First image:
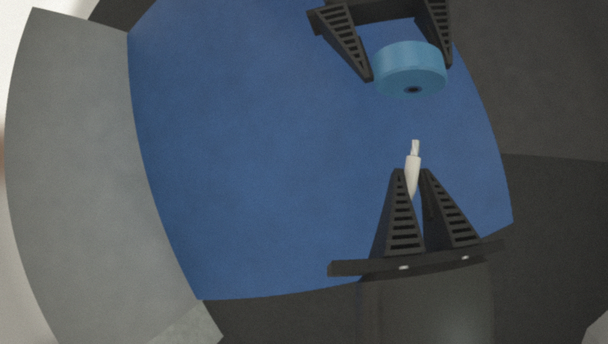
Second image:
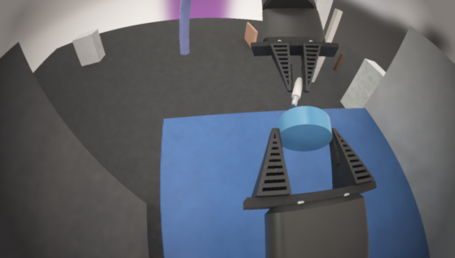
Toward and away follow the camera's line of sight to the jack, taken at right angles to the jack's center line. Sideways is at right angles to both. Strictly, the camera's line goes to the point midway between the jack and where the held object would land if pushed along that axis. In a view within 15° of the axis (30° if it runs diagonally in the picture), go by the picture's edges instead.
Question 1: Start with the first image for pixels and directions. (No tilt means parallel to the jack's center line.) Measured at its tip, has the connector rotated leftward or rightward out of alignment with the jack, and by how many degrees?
Rightward, 10°
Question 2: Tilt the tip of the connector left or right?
Left
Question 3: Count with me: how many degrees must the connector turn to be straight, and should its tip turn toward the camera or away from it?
9 degrees, toward the camera.
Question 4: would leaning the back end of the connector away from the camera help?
yes
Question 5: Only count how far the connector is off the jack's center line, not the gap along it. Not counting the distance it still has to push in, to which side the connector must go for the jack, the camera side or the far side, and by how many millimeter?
To the camera side, 10 mm.
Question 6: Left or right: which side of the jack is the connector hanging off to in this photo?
left
